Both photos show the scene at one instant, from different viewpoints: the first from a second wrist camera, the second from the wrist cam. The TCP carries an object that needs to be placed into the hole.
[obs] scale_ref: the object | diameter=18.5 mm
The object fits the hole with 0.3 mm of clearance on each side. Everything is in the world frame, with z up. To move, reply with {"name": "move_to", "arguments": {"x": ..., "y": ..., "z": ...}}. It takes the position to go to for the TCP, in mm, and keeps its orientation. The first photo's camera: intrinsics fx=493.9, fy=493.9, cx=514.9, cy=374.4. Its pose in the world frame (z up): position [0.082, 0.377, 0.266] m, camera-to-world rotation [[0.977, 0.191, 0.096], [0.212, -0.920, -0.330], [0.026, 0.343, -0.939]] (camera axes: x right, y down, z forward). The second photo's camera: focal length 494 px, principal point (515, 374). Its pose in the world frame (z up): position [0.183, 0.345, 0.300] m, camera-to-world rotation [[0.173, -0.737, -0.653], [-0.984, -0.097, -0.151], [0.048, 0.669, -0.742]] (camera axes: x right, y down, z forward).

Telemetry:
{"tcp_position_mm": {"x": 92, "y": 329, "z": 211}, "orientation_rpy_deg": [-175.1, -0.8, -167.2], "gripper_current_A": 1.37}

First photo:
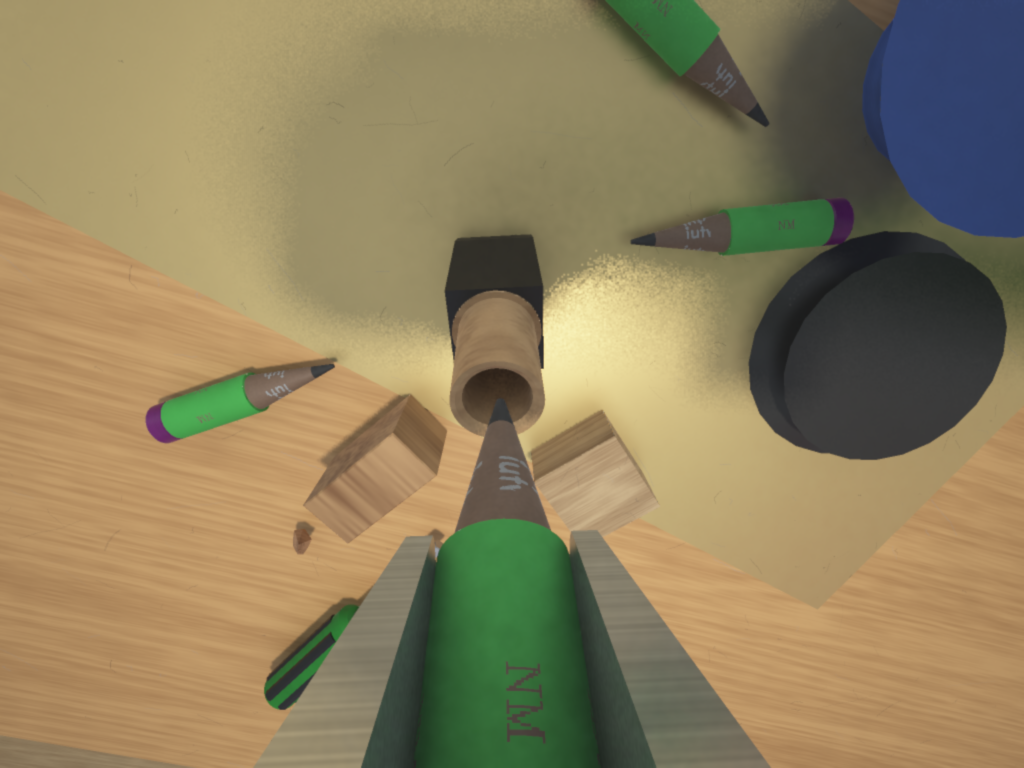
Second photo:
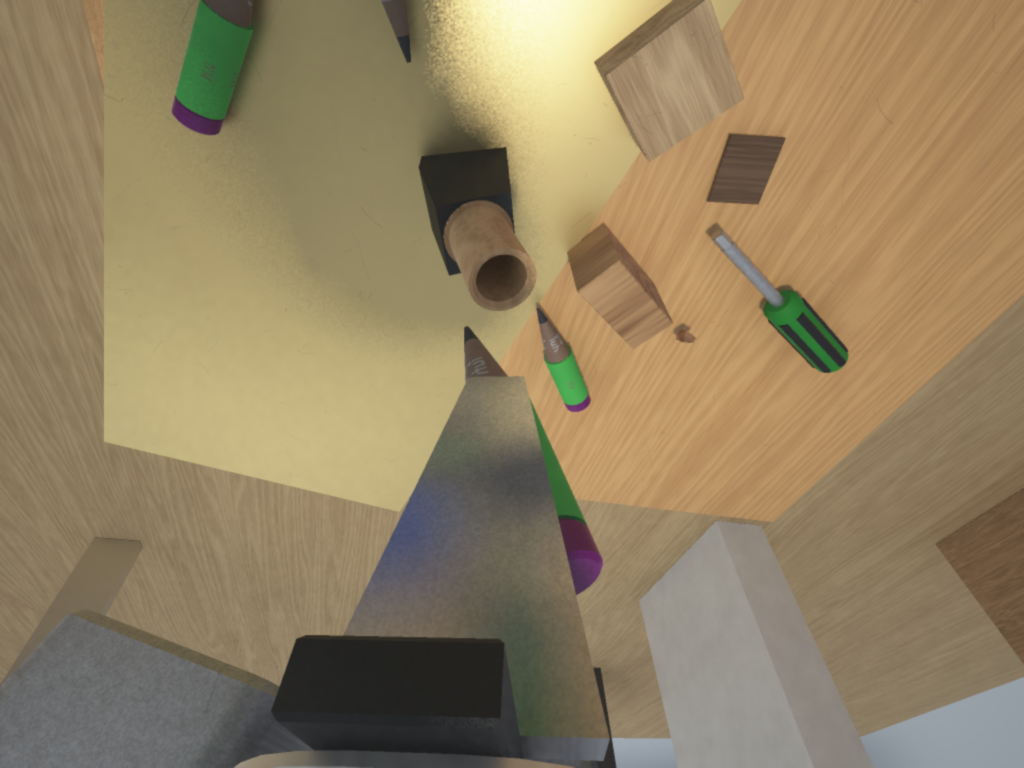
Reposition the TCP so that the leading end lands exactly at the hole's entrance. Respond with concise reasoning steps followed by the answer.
Now at {"x": 92, "y": 329, "z": 211}
Move by {"x": 2, "y": -12, "z": -29}
x: 92 + 2 = 94
y: 329 - 12 = 317
z: 211 - 29 = 182
=> {"name": "move_to", "arguments": {"x": 94, "y": 317, "z": 182}}

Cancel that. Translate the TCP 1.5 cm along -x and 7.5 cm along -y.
{"name": "move_to", "arguments": {"x": 77, "y": 254, "z": 211}}
